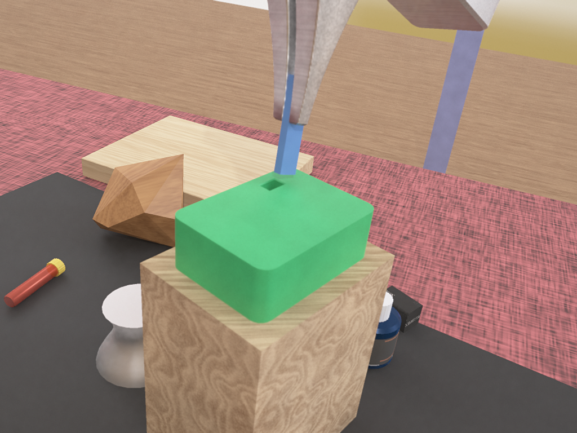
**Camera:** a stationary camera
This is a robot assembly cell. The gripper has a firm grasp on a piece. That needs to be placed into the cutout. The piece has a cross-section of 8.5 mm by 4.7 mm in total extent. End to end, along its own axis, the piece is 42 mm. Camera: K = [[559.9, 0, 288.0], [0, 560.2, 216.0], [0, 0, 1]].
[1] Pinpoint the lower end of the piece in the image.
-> [284, 173]
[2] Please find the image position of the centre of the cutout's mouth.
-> [272, 184]
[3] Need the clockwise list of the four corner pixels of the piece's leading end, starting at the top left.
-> [273, 172], [288, 172], [295, 174], [280, 174]
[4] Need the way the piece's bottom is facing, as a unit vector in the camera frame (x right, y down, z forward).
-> [-0.16, 0.96, 0.25]
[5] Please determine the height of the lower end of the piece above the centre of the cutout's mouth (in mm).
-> 4
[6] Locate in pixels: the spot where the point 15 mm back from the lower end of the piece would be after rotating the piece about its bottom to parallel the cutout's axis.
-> [288, 142]
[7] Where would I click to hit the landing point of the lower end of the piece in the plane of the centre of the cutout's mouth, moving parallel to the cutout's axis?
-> [283, 181]
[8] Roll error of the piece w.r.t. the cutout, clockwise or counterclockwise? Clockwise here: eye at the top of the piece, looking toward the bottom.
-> clockwise
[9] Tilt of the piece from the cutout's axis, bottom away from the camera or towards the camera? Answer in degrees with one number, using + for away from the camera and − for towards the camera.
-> -16.2
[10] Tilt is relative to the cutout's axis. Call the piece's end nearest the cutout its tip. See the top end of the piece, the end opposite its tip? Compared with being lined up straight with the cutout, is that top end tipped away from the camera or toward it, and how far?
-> Away from the camera, 16.2 degrees.
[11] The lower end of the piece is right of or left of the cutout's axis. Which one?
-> right
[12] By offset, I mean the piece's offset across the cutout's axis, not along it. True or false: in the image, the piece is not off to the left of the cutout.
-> True
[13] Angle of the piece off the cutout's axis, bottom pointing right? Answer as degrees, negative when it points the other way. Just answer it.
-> -3.3
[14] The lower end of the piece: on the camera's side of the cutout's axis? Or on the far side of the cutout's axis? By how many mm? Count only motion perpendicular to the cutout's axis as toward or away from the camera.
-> 4 mm to the far side
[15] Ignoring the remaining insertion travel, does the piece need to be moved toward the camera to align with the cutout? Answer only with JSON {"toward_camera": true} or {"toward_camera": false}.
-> {"toward_camera": true}
